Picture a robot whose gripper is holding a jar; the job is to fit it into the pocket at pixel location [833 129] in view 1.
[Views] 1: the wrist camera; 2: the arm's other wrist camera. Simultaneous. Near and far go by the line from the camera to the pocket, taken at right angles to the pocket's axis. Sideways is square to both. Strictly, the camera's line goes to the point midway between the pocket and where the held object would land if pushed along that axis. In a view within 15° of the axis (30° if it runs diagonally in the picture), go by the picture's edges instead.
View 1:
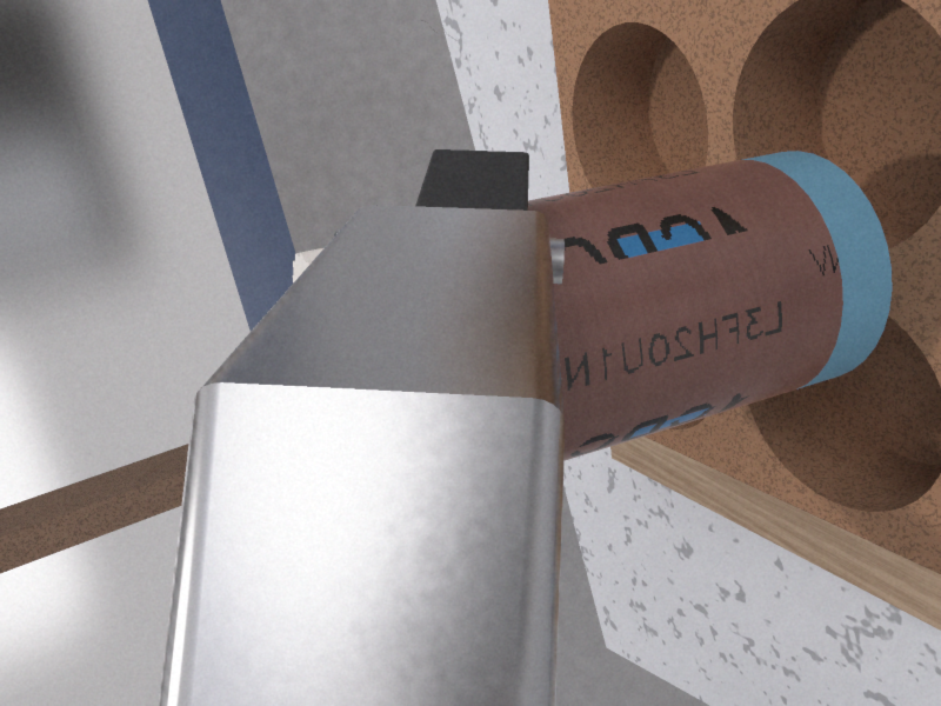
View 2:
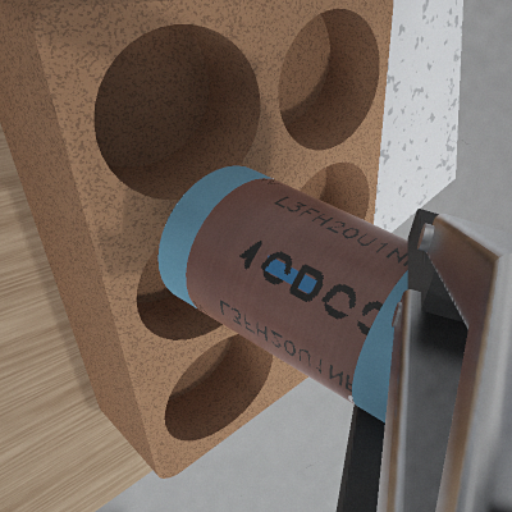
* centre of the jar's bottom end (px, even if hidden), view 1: [804, 265]
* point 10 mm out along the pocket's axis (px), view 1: [799, 138]
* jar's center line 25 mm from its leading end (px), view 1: [703, 290]
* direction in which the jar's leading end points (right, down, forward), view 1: [0.92, -0.23, 0.31]
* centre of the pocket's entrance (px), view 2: [208, 276]
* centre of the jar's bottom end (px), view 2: [216, 232]
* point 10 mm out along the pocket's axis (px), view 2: [225, 289]
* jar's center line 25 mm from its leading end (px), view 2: [275, 263]
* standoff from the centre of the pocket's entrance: 11 mm
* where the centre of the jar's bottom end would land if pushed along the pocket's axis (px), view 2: [197, 218]
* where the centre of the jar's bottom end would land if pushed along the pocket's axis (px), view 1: [839, 252]

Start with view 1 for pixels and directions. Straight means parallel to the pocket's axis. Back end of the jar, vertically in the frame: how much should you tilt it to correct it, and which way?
5°, down

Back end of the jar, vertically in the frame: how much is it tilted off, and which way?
5°, up

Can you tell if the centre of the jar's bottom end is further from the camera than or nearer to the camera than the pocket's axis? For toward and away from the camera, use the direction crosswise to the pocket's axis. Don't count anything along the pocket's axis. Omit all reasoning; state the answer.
further

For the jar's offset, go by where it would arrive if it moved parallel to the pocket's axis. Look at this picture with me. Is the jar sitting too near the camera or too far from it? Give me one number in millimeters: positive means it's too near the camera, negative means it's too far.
-7 mm

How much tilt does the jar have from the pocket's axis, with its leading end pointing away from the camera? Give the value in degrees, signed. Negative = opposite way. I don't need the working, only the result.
-7

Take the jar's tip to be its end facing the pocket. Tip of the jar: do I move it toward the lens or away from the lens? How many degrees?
Away from the lens, 7°

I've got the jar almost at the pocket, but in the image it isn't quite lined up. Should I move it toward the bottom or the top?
top

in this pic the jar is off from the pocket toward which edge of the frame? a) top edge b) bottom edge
b

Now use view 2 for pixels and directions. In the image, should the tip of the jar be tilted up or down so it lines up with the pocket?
up

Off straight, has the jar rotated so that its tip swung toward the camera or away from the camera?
Toward the camera

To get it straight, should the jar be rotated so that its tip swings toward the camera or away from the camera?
Away from the camera

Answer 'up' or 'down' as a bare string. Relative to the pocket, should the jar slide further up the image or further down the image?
down

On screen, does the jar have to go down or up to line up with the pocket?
Down
